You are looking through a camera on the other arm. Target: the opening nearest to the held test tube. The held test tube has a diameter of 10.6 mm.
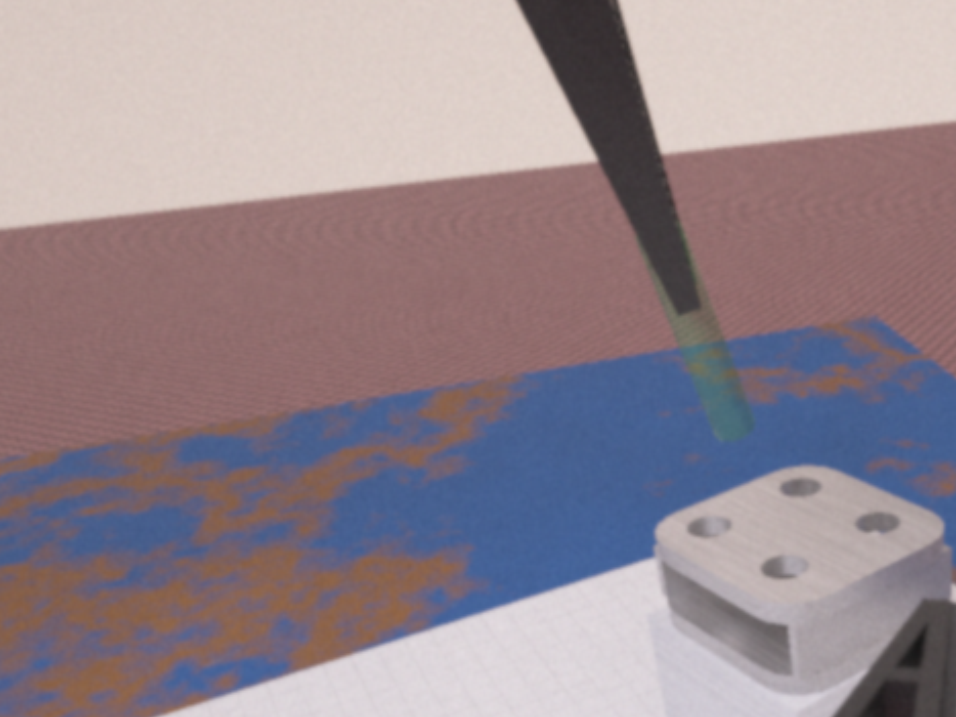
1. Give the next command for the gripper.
Tilt the held test tube's top 13° right and 7° away from the camera, pivoting on its leading end. Shift the held test tube 8.7 mm right and 6.1 mm away from the camera. Then push it straight in.
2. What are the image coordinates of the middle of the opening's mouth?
(784, 566)
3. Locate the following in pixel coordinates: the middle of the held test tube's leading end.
(736, 430)
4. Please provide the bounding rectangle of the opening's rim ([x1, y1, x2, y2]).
[760, 554, 809, 579]
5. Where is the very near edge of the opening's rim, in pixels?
(786, 578)
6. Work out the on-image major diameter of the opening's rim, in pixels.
49 px
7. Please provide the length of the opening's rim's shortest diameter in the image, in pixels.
24 px
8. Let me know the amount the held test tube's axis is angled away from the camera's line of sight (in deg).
62°
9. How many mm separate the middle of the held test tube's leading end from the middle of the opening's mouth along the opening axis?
43.4 mm
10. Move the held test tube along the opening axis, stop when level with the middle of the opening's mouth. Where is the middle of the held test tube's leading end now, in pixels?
(754, 581)
